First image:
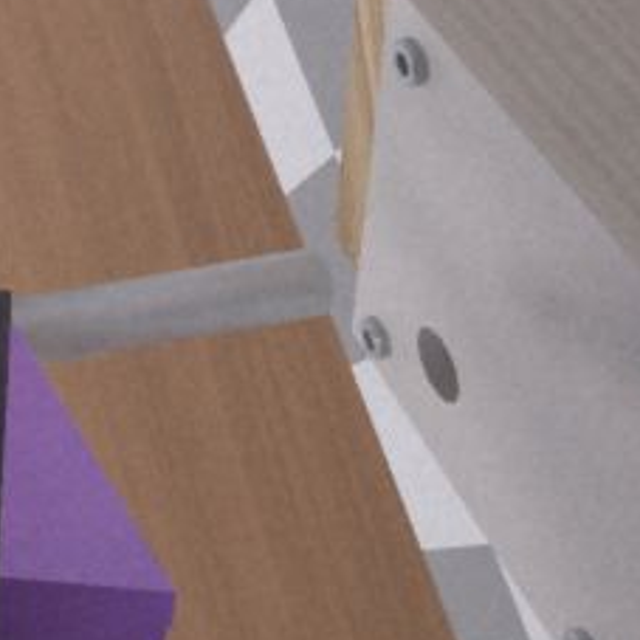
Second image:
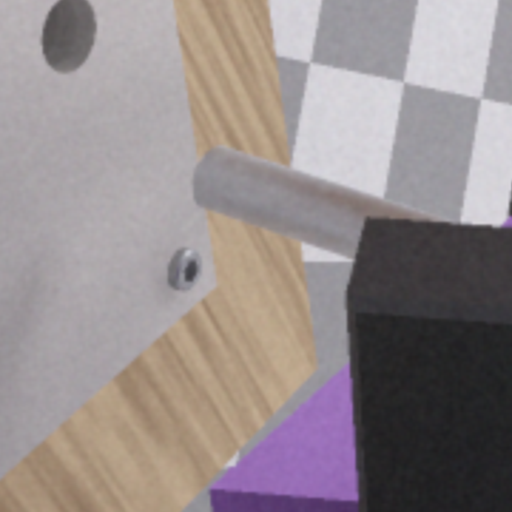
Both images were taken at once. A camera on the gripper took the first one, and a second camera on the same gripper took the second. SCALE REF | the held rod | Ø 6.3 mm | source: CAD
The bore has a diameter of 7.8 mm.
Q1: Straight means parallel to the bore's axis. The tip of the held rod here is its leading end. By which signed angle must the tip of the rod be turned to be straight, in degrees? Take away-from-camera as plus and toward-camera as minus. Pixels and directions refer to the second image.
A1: +5°
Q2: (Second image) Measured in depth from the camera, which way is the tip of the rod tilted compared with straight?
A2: Toward the camera
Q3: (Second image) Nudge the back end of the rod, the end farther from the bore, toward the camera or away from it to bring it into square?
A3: Toward the camera
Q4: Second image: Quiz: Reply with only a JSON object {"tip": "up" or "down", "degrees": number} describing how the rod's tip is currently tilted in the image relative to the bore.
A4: {"tip": "up", "degrees": 6}
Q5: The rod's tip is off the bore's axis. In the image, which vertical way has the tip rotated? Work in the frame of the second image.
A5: Up
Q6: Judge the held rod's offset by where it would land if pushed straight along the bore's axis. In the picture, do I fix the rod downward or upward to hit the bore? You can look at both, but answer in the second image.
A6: Fix it upward in the picture.
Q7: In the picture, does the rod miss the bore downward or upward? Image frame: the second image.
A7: It misses downward in the picture.
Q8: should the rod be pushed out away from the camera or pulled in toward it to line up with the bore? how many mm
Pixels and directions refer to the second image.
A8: pulled in toward the camera, 10 mm
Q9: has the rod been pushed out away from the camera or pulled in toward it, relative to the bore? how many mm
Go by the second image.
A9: pushed out away from the camera, 10 mm
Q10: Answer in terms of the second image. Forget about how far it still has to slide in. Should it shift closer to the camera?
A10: Yes
